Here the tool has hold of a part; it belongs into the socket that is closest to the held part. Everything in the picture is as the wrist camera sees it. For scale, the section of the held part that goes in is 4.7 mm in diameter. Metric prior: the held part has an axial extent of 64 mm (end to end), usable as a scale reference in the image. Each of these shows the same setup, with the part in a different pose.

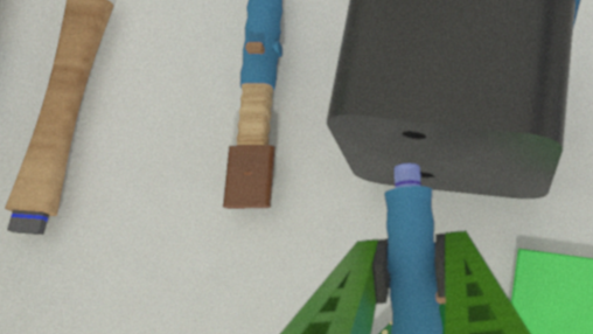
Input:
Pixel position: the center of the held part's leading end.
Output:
(406, 167)
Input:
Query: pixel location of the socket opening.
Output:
(414, 135)

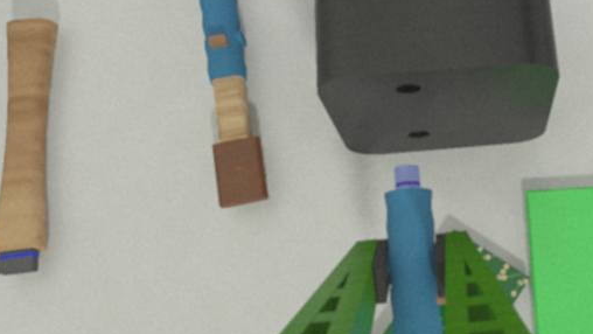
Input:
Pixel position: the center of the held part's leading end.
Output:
(406, 167)
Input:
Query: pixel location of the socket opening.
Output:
(408, 89)

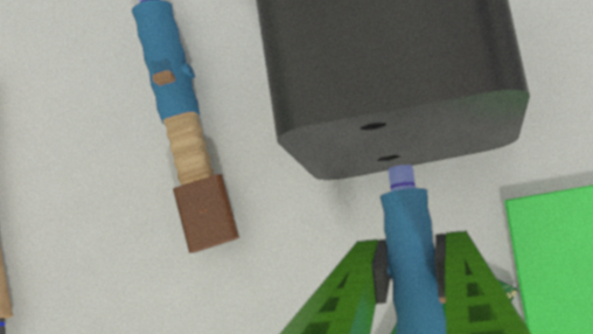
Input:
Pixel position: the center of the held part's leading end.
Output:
(400, 168)
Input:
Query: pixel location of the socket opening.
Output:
(373, 126)

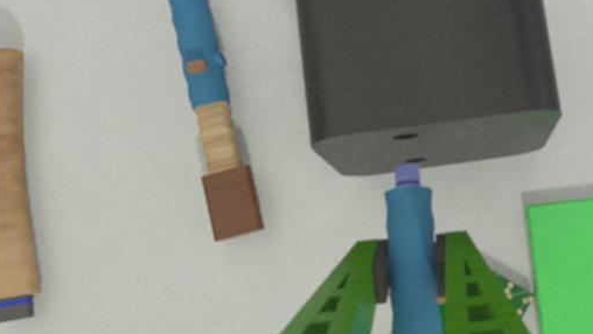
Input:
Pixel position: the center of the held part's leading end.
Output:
(406, 167)
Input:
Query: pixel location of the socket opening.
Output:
(405, 136)

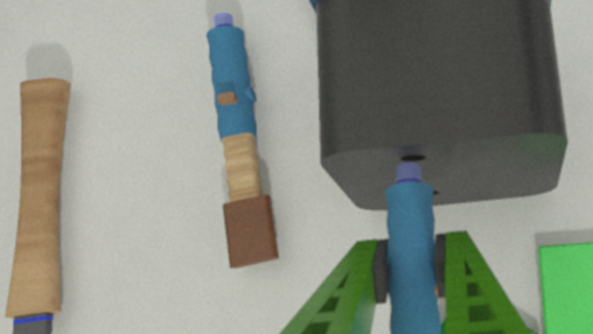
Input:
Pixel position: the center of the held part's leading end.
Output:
(408, 167)
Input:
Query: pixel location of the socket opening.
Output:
(413, 158)

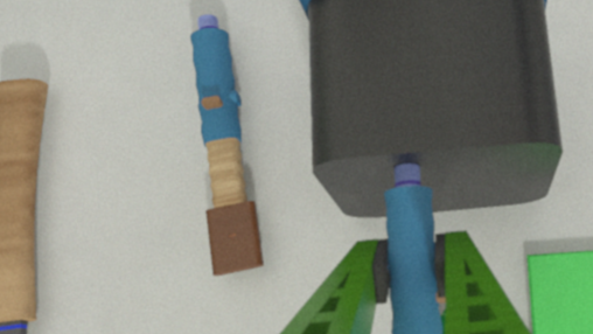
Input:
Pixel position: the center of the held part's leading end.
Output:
(406, 167)
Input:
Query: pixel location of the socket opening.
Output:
(406, 166)
